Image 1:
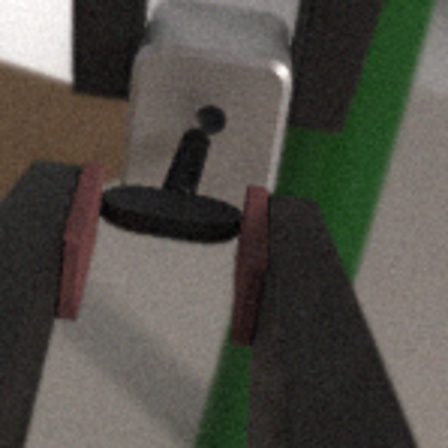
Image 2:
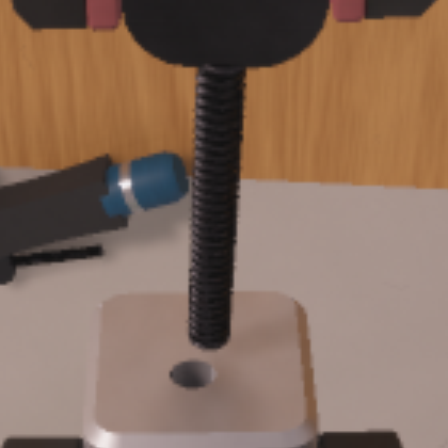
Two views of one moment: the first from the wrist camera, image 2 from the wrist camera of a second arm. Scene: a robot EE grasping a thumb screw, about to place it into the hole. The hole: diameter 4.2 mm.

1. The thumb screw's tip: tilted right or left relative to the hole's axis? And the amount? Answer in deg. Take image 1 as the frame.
right, 2 degrees

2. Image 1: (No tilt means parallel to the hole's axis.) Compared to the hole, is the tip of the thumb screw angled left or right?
Right.

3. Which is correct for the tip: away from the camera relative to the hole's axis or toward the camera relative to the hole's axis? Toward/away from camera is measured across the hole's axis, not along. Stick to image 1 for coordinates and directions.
away

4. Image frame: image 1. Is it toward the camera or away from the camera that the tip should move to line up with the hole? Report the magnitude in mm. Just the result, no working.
toward, 2.4 mm

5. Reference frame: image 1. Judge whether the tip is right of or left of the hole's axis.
left

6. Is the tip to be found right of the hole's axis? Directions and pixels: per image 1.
no

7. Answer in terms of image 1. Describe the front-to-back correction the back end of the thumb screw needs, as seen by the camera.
Leaning away from the camera

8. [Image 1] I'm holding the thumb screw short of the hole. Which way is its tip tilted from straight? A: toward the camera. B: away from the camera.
B
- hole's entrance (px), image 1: [210, 120]
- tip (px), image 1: [195, 141]
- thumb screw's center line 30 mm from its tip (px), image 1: [174, 203]
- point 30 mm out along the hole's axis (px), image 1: [198, 211]
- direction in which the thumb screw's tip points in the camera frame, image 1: [0.09, -0.32, 0.94]
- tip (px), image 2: [208, 337]
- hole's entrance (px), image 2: [192, 374]
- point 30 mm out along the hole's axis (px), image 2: [186, 67]
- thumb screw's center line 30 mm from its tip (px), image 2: [222, 49]
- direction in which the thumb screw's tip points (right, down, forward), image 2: [-0.02, 0.63, 0.78]
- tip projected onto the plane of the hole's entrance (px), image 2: [209, 357]
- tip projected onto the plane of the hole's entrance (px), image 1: [196, 135]

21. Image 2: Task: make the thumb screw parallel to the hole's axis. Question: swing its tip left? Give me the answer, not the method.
no

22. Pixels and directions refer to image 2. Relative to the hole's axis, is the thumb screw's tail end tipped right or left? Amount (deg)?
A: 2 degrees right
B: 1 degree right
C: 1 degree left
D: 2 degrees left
A
